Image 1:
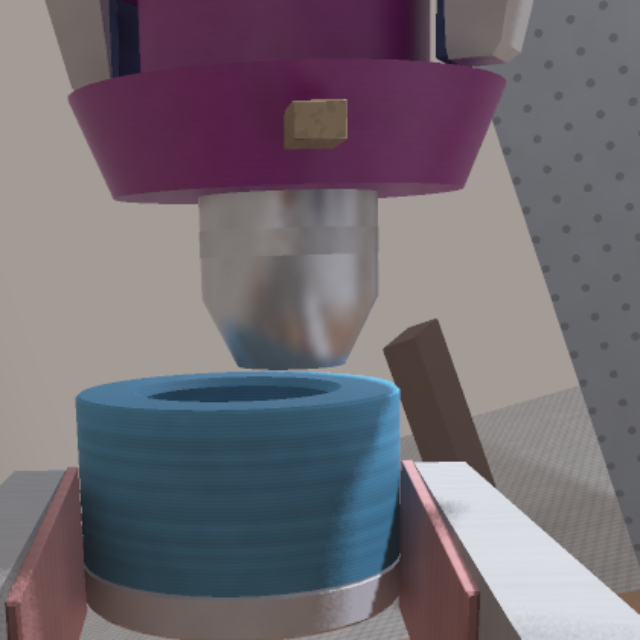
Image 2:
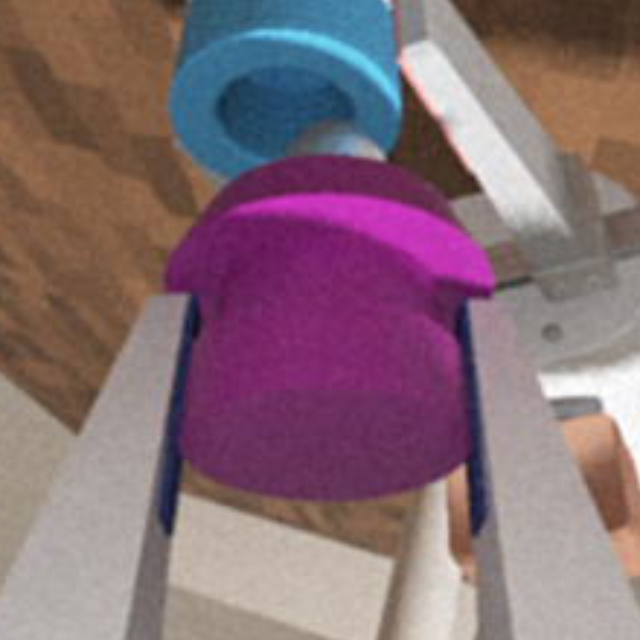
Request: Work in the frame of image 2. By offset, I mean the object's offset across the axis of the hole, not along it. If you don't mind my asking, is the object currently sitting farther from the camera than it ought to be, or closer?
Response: farther
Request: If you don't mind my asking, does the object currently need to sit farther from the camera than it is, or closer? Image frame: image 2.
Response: closer
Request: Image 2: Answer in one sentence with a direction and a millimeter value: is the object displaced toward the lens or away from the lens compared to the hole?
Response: It is displaced 1.5 mm away from the lens.
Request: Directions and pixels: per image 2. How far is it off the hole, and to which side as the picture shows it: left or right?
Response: 7.8 mm to the right
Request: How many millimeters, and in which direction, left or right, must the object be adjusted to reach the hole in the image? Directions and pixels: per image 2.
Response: 7.8 mm, left
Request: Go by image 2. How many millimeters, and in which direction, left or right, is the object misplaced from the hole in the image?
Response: 7.8 mm, right
